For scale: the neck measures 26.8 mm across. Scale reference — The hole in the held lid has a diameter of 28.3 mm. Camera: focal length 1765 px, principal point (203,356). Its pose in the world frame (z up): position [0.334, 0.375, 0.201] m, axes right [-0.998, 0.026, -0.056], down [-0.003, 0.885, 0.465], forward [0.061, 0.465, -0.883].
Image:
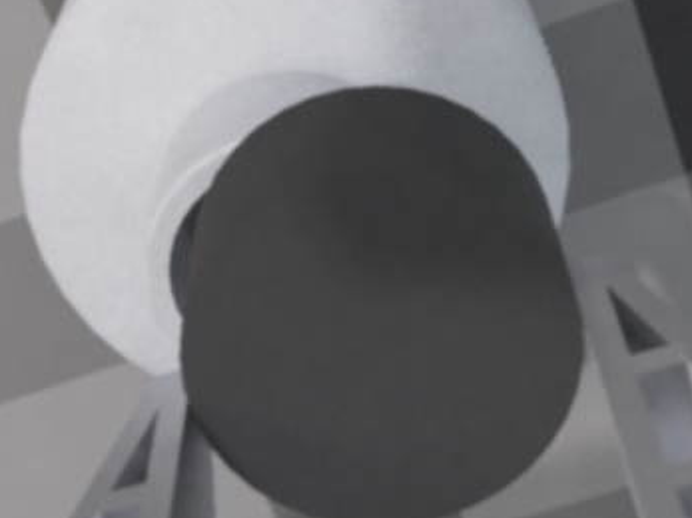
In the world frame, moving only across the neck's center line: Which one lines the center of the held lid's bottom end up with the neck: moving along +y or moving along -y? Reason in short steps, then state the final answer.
Move right ≈ -7.5 mm, along [-1.00, -0.02, 0.00]
Move to the far side ≈ 2.5 mm, along [-0.02, 1.00, 0.00]
y: -7.5 × -0.02 + 2.5 × 1.0 = 2.6 mm
Final answer: +y
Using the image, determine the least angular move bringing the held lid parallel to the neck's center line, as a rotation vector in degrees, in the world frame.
[0, 0, 0]
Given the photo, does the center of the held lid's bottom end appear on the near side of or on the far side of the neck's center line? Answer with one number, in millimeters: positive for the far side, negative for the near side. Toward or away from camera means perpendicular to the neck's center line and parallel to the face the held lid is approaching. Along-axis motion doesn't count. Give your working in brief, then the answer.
Leading end at (372,255), neck at (289,273)
Gap along the axis ≈ 2.0 mm
Pushed straight on, it lands at (372,246)
Its miss has a component of 25.2 px to the near side
Scale that way ≈ 10.1 px/mm
Offset = 25.2 / 10.1 = 2.5 mm
Final answer: -2.5
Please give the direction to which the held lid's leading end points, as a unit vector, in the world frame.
[0.00, 0.00, -1.00]
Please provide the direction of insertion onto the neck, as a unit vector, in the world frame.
[0.00, 0.00, -1.00]
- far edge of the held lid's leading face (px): (373,411)
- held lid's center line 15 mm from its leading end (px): (378,332)
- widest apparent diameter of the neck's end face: 283 px
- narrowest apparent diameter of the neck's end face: 256 px
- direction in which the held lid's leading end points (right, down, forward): [0.06, -0.47, 0.88]
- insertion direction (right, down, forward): [0.06, -0.47, 0.88]
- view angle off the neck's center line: 25 degrees
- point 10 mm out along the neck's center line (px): (287,322)
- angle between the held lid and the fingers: 7 degrees
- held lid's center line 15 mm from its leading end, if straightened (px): (378,332)
